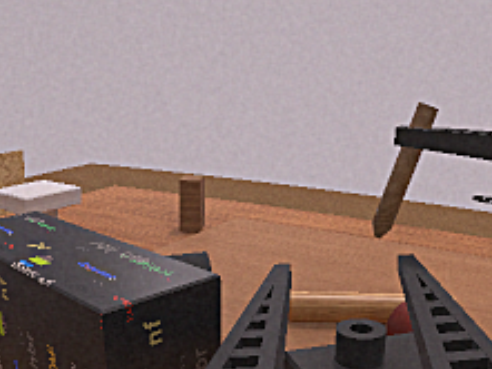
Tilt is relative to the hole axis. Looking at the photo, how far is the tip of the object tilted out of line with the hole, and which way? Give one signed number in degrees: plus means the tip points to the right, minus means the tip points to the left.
-17°
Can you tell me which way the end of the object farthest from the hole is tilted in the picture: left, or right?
Right
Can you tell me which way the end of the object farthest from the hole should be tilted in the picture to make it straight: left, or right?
Left
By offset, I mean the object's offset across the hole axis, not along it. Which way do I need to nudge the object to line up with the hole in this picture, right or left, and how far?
Left, 2.9 mm
